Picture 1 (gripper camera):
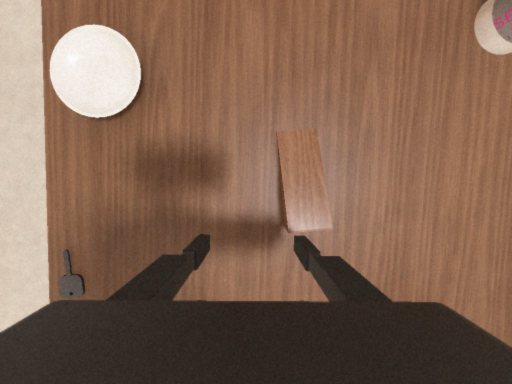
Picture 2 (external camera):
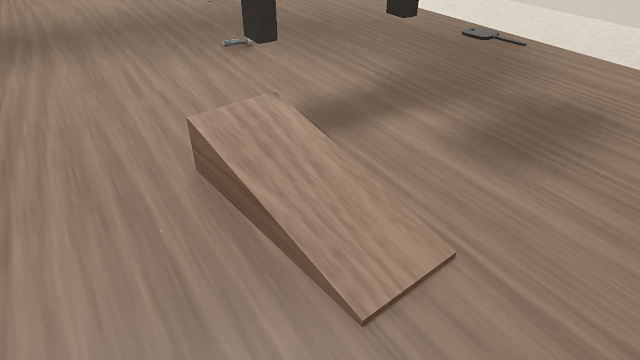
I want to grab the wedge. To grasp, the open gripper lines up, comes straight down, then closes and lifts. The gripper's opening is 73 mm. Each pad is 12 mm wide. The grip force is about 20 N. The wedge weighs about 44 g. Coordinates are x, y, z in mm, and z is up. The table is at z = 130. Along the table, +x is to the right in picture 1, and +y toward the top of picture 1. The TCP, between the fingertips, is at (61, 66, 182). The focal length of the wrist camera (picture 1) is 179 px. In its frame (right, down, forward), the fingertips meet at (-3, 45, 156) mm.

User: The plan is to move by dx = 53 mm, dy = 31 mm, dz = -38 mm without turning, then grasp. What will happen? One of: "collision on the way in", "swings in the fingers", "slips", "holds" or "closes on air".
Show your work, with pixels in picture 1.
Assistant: Open fingertips: (267, 202) and (334, 203)
Their height above the table: 14 mm
Way in: clear.
The fingers overlap it by 9 mm from their tips.
Width at the pads: 45 mm
Once gripped, the pads press on it head-on.
Weight: about 44 g
Center of mass: (302, 191), 12 mm horizontally from the middle of where it's gripped
The pads can hold that.
Answer: holds
